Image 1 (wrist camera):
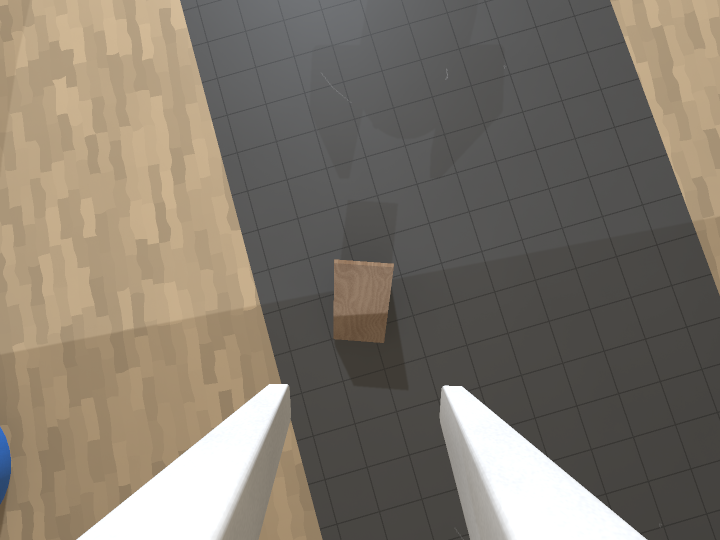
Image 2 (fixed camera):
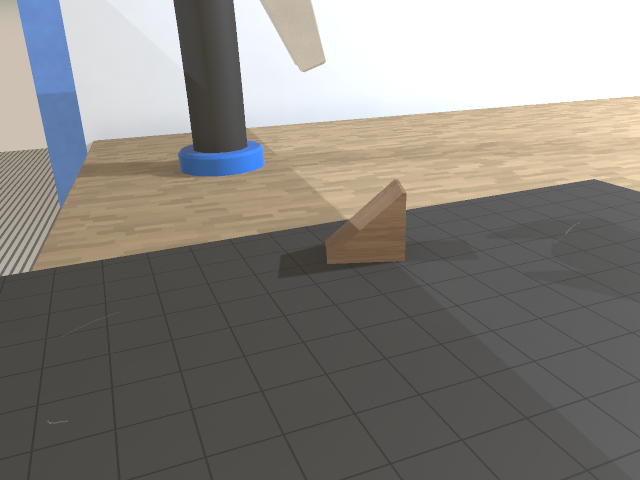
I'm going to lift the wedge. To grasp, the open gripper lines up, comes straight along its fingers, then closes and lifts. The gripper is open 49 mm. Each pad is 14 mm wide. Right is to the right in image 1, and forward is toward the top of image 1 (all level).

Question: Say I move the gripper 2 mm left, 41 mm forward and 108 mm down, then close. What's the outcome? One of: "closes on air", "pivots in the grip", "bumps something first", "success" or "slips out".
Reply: success

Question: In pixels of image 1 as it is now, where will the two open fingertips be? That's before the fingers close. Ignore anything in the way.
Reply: (324, 285) and (401, 286)

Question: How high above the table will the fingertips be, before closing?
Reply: 8 mm

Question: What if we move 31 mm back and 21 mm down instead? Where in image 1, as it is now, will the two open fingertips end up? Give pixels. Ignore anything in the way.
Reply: (301, 469) and (430, 470)

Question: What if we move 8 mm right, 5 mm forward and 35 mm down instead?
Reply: (326, 364) and (441, 365)

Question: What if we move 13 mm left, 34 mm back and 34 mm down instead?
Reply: (273, 462) and (392, 463)

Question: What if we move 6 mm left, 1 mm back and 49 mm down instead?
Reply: (300, 371) and (406, 373)

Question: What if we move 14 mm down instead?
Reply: (298, 389) and (432, 390)

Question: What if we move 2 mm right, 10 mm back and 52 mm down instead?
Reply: (318, 390) and (422, 391)

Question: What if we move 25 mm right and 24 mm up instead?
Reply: (366, 428) and (558, 431)
